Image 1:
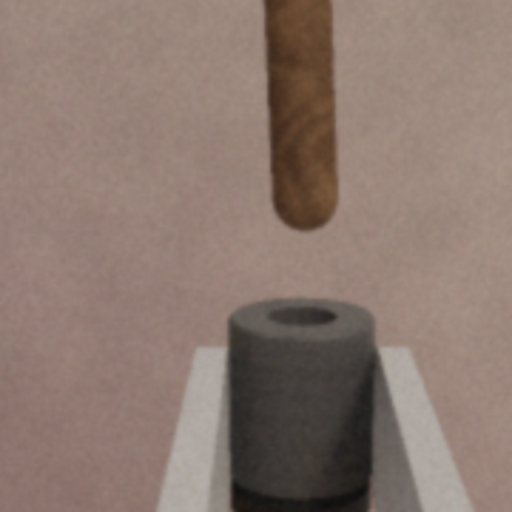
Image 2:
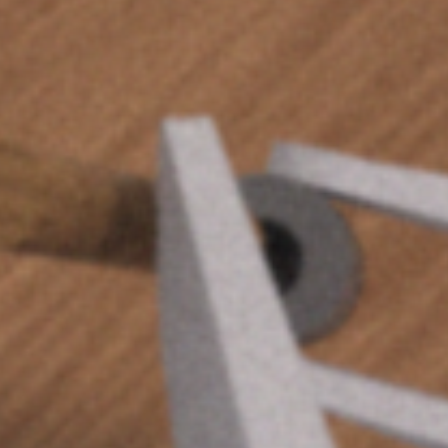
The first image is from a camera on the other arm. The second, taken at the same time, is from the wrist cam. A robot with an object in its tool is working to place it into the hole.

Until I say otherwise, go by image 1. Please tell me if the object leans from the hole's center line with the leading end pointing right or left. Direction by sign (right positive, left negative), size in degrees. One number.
3
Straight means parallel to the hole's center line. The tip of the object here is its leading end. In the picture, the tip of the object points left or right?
right
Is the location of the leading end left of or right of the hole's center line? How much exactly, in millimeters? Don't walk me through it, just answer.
Right, 0.5 mm
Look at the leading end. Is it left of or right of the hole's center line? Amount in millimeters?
Right, 0.5 mm
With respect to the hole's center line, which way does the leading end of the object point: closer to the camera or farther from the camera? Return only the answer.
Closer
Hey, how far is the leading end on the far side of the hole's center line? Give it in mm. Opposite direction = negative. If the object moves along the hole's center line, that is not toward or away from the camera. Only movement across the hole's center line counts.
2.2
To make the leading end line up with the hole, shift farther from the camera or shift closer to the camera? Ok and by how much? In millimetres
Closer, 2.2 mm
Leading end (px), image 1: (306, 231)
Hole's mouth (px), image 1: (302, 316)
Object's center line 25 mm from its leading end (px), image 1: (298, 30)
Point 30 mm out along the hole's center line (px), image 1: (303, 79)
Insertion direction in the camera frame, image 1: [0.00, 0.94, 0.34]
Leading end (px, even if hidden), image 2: (232, 243)
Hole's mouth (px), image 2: (262, 259)
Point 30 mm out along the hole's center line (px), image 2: (228, 243)
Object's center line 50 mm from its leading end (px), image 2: (56, 207)
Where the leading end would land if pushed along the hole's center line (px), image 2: (244, 249)
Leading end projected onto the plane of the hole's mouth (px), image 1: (305, 311)
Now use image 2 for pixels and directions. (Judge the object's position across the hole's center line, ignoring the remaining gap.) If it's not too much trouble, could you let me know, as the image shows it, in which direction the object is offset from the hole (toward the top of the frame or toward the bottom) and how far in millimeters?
Toward the top of the frame, 1.1 mm
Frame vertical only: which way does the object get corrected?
Toward the bottom
